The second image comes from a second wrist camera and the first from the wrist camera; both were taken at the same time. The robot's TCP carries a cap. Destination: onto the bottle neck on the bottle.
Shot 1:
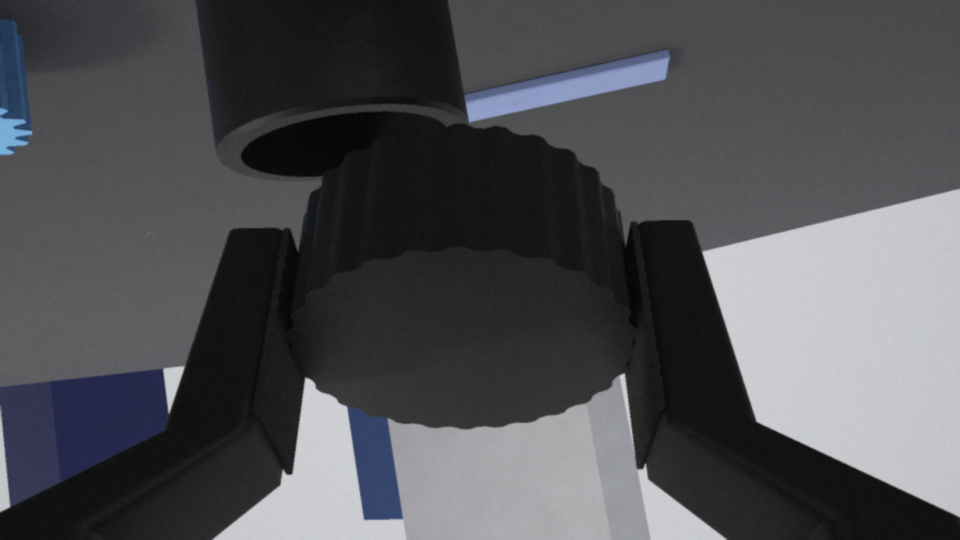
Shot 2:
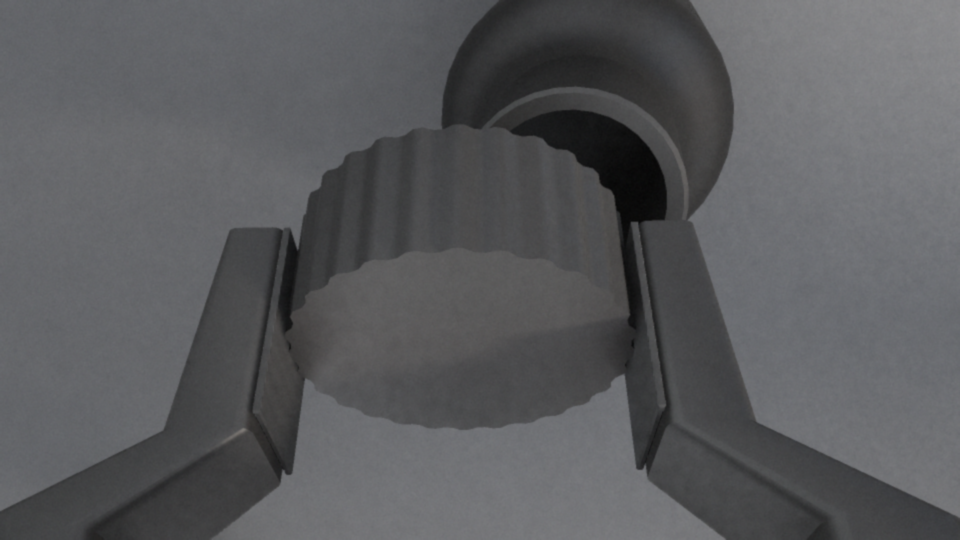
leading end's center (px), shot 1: [463, 238]
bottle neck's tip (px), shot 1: [346, 147]
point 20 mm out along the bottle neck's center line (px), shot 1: [374, 329]
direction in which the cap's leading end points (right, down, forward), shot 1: [-0.01, -0.81, 0.59]
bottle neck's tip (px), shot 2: [570, 203]
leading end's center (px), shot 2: [462, 239]
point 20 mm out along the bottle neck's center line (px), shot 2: [558, 274]
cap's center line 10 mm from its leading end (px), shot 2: [461, 318]
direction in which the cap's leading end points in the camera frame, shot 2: [-0.01, -0.81, 0.59]
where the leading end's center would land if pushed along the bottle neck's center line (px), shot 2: [479, 201]
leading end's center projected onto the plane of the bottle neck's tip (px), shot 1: [444, 130]
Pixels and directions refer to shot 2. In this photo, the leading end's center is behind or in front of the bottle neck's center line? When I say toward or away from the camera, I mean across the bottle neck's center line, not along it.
behind
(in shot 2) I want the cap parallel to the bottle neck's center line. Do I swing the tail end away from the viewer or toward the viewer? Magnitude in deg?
26.6 degrees toward
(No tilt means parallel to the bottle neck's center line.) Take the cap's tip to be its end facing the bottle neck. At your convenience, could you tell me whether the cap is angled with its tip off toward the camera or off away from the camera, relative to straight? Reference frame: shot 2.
Toward
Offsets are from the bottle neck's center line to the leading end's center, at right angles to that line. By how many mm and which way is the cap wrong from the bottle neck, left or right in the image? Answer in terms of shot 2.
10.3 mm left
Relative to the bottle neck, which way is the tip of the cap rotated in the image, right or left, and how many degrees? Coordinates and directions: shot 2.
Left, 15.2 degrees
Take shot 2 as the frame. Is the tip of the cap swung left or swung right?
It's swung left.
